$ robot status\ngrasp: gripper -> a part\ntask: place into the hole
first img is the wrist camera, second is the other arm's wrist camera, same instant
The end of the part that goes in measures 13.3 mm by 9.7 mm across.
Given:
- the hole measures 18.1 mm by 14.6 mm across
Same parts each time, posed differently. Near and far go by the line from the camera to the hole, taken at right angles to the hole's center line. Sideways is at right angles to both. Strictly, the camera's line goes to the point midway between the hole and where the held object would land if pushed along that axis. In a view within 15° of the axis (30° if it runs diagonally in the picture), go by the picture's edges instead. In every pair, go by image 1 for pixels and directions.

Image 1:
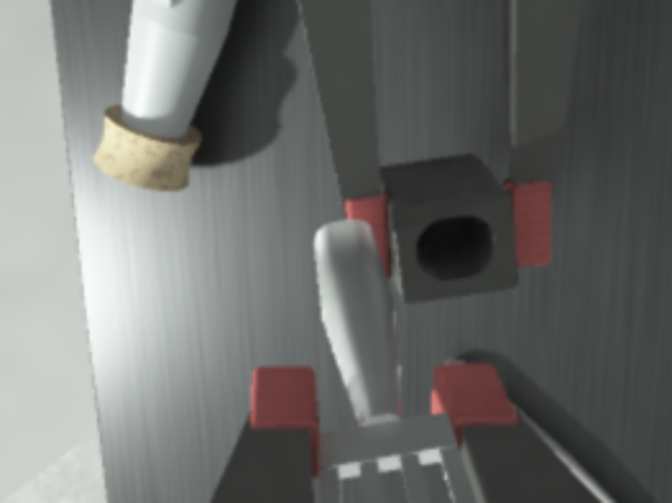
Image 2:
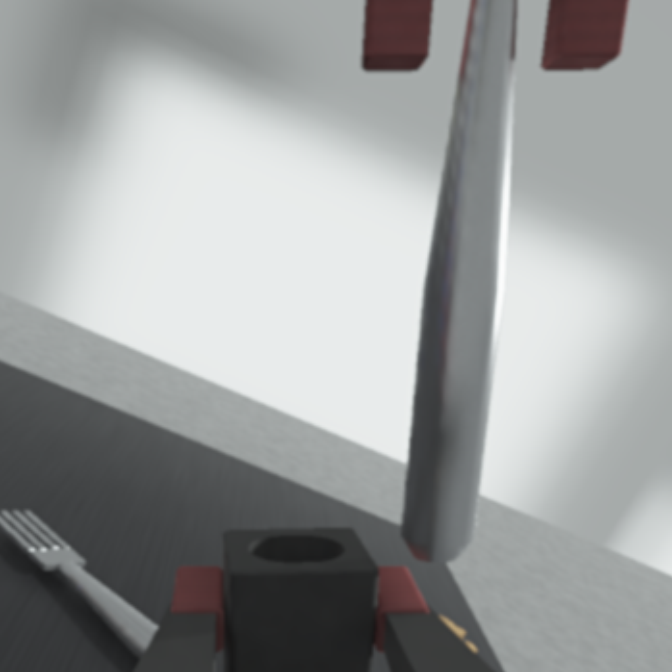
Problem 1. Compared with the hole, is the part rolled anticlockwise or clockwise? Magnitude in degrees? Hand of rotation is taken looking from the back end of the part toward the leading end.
anticlockwise, 2°
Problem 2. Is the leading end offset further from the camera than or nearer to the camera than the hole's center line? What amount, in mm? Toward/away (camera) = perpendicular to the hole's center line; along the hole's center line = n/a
nearer, 13.2 mm
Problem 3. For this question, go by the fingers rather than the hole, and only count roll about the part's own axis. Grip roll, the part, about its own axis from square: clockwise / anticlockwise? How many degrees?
anticlockwise, 10°
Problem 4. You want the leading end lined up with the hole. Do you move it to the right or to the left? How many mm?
right, 21.7 mm
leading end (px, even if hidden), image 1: (343, 236)
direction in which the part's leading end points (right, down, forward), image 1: [-0.03, -0.38, 0.92]

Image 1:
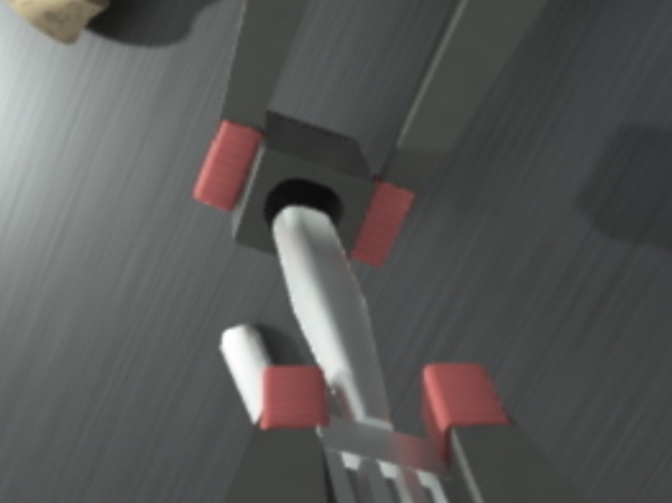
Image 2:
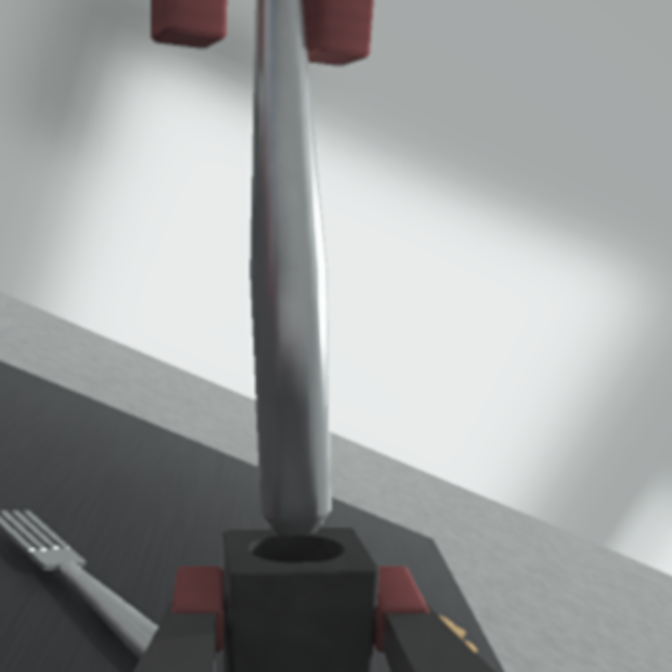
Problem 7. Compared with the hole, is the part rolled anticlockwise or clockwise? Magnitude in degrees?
0°
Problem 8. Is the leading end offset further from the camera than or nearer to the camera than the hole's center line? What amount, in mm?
further, 1.6 mm
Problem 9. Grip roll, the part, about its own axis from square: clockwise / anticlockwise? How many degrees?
clockwise, 19°
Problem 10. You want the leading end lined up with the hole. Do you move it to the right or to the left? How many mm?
right, 1.0 mm
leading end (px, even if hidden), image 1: (301, 224)
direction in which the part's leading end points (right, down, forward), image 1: [-0.11, -0.41, 0.90]

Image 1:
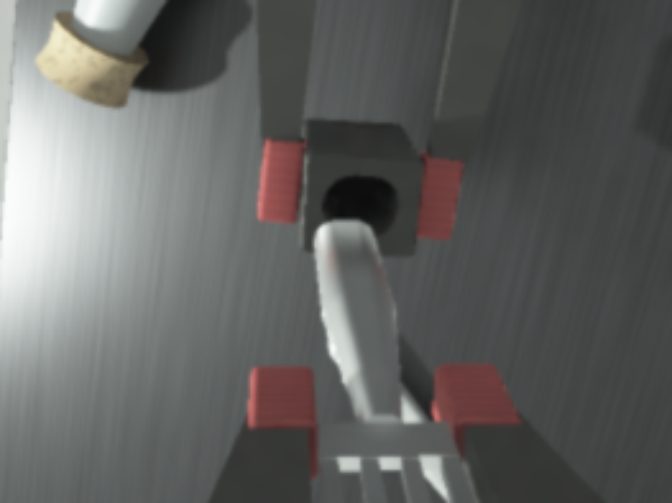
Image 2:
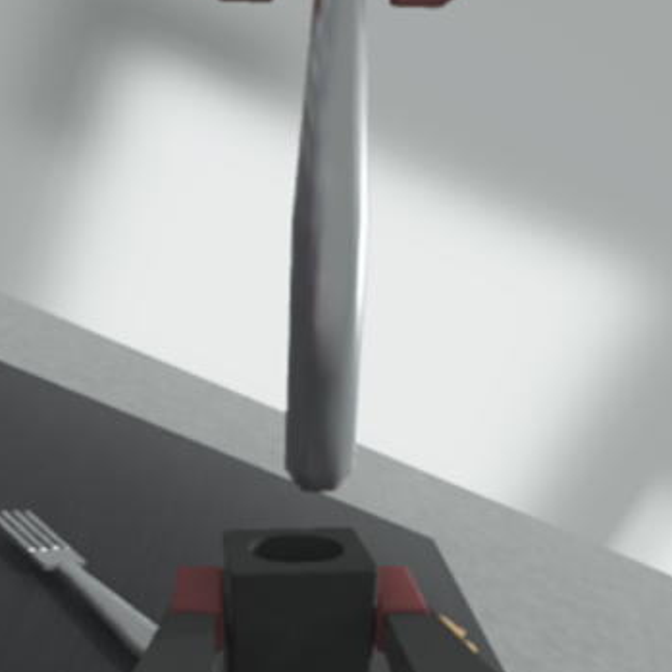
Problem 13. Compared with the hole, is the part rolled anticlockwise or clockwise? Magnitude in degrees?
anticlockwise, 4°
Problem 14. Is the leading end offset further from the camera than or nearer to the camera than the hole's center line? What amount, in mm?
further, 2.7 mm
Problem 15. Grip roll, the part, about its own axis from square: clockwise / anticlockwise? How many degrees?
0°
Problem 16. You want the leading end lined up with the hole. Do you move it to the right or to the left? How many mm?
right, 5.5 mm
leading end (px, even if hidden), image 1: (343, 236)
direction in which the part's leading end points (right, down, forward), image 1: [-0.03, -0.38, 0.92]
